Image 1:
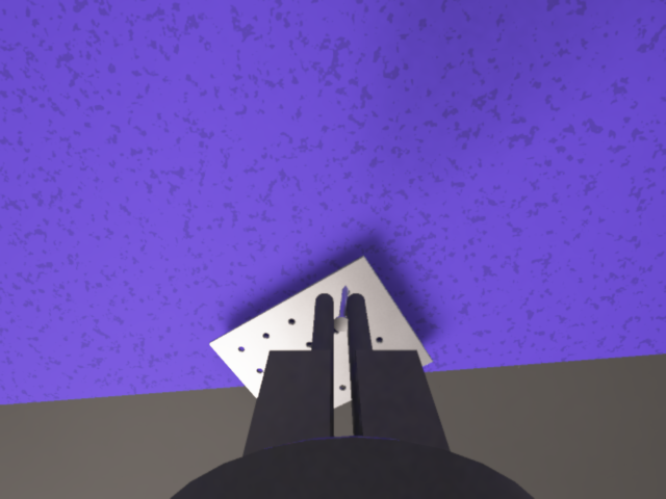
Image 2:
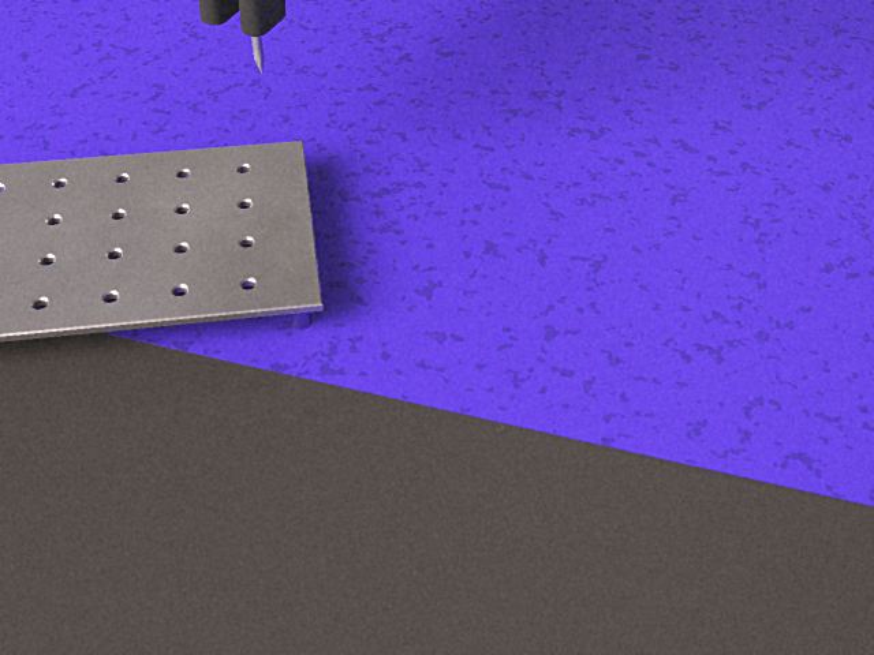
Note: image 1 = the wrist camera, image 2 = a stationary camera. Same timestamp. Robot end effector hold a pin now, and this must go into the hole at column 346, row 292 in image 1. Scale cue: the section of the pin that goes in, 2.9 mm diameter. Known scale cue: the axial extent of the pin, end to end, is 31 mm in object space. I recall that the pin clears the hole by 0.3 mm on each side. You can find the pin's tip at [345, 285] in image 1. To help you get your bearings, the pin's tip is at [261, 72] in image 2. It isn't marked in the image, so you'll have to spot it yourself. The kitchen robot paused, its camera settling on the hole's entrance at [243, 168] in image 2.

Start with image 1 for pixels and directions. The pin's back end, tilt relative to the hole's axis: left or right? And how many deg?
Left, 2 degrees
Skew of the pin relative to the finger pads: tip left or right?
Right
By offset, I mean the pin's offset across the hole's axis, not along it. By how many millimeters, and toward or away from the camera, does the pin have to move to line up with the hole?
15.1 mm away from the camera.
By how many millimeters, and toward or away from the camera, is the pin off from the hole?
15.1 mm toward the camera.
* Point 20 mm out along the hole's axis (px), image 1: [345, 312]
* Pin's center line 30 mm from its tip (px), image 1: [341, 322]
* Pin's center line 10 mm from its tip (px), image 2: [256, 39]
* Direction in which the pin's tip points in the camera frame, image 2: [0.03, 0.74, 0.67]
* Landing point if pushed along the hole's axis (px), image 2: [269, 141]
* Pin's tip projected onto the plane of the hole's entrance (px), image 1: [346, 264]
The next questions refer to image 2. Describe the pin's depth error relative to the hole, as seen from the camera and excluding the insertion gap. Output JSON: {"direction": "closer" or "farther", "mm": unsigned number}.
{"direction": "farther", "mm": 12.5}
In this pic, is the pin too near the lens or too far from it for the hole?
Too far
